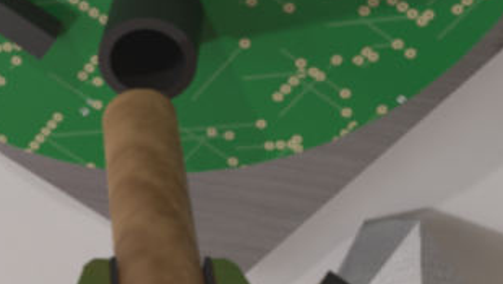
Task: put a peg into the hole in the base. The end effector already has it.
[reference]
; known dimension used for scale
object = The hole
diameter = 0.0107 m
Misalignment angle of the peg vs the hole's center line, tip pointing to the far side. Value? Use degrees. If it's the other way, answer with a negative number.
0
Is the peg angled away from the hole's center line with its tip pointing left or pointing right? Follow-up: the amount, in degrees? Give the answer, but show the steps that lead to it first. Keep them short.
Tip at [139, 119]
30 mm back along its center line: [158, 271]
If it were straight, that would be at [110, 264]
The difference has a component of 48.3 px right
At about 8.58 px/mm, that's 48.3 / 8.58 = 5.6 mm
Its tail end leans asin(5.6 / 30) = 11° that way, so its tip points left
Final answer: Left, 11 deg
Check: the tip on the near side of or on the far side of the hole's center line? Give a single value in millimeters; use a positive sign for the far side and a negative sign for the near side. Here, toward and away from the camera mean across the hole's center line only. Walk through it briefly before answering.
Tip at [139, 119], hole at [146, 61]
Gap along the axis ≈ 8.5 mm
Pushed straight in, it lands at [146, 85]
Its miss has a component of 23.4 px to the far side
Scale that way ≈ 5.98 px/mm
Offset = 23.4 / 5.98 = 3.9 mm
Final answer: 3.9
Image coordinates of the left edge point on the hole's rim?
[109, 54]
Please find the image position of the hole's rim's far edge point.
[140, 93]
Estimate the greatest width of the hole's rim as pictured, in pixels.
76 px
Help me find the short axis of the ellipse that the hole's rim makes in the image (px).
64 px
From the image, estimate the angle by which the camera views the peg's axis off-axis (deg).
37 deg
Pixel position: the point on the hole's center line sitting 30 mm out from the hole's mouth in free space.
[119, 193]
